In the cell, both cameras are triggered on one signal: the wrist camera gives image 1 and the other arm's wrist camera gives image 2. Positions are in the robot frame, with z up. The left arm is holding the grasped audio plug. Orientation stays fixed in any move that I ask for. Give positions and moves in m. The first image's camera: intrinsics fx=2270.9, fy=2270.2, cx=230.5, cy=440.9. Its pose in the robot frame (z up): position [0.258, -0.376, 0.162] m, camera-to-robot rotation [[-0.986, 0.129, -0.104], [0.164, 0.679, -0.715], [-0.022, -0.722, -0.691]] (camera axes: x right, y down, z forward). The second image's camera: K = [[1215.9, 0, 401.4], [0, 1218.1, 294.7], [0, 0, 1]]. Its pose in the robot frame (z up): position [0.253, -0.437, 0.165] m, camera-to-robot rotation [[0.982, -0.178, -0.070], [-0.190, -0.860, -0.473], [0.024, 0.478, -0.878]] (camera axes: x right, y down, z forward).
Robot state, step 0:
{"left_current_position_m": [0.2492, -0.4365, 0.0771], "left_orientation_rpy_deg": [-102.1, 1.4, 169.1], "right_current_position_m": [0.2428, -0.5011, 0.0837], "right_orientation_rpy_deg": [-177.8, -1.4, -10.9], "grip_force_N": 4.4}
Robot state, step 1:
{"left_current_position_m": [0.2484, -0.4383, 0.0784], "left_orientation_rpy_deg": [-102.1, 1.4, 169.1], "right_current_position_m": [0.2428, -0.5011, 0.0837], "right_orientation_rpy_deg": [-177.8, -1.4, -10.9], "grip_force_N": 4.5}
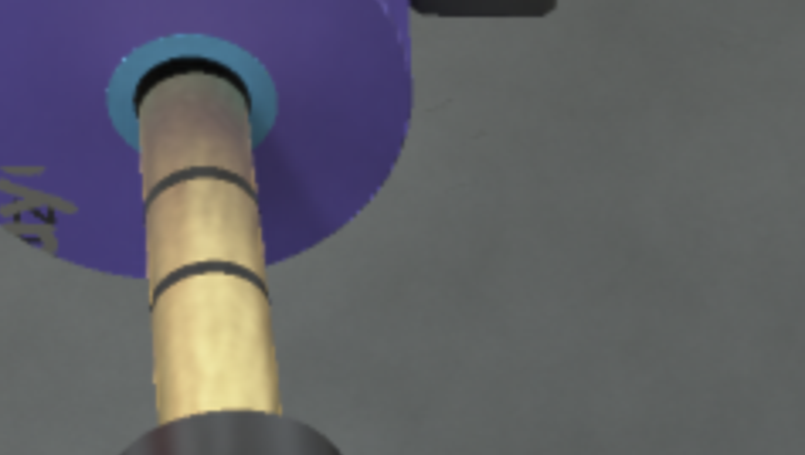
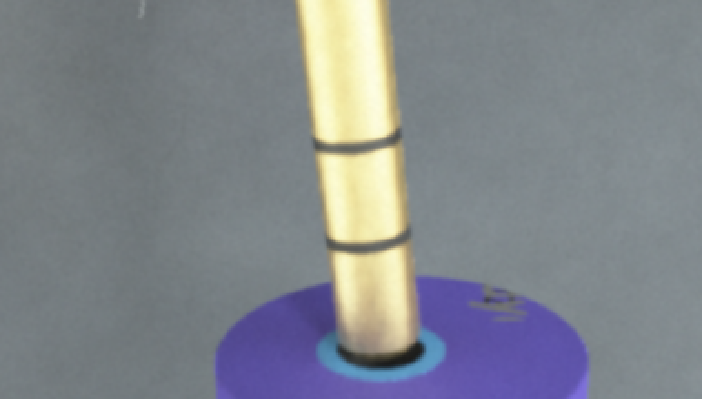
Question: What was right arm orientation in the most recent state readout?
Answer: [-177.8, -1.4, -10.9]

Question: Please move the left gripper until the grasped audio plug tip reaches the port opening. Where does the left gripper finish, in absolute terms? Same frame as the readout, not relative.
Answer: [0.2483, -0.4387, 0.0784]
